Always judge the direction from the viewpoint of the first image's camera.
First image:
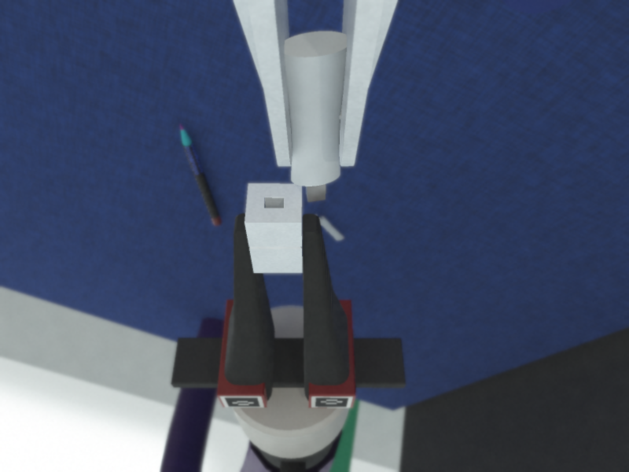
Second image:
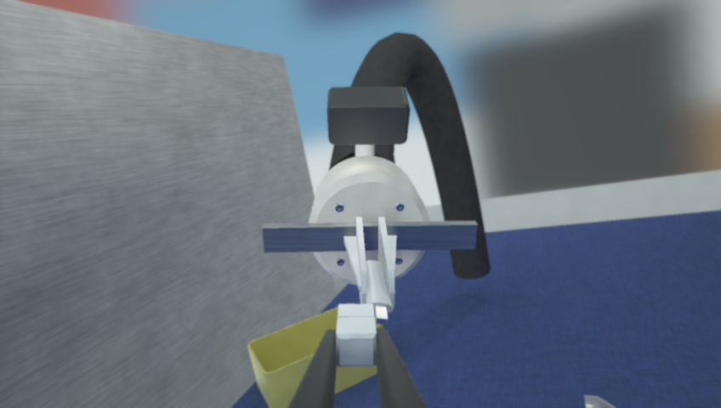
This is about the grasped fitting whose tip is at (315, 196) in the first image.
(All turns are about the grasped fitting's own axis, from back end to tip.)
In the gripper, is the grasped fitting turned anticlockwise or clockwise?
anticlockwise
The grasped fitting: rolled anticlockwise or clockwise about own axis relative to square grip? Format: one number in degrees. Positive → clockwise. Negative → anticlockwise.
-9
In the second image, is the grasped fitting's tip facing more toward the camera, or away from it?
toward
